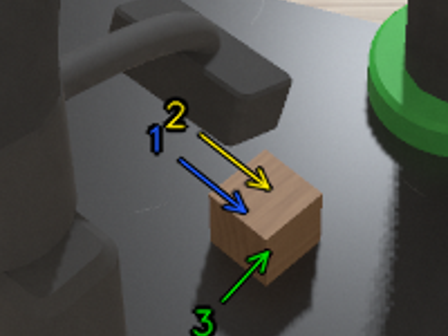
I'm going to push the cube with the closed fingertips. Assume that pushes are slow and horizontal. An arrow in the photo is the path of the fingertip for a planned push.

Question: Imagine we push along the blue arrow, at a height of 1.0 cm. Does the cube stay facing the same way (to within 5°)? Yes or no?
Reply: Yes

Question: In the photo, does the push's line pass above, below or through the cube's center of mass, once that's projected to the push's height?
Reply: Through it

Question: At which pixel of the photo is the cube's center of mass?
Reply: (265, 217)

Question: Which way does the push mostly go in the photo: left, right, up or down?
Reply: right

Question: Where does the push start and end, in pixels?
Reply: From (180, 160) to (244, 211)
